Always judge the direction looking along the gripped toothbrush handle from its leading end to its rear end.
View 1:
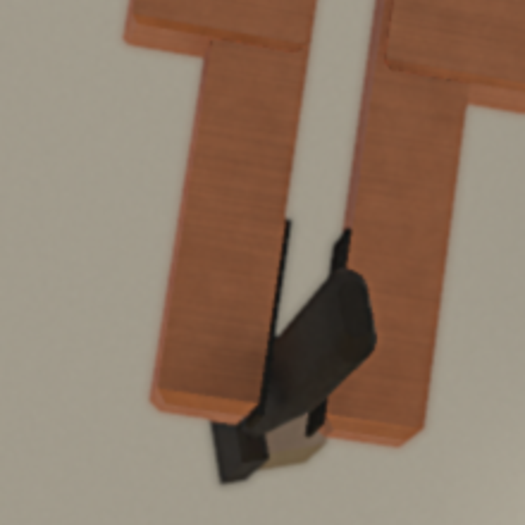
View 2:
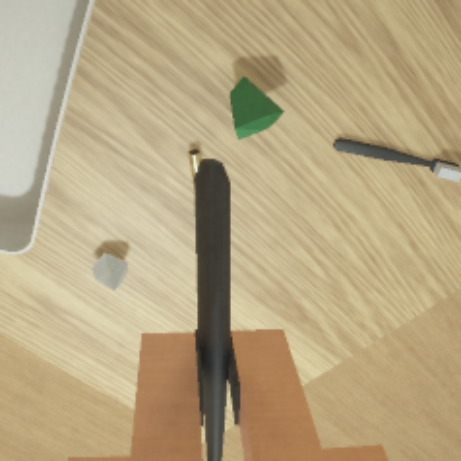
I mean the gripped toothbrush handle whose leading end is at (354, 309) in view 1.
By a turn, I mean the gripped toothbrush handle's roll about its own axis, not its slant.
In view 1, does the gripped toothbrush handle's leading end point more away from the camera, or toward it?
Toward
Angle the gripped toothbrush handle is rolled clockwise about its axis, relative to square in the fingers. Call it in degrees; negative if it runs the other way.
-18
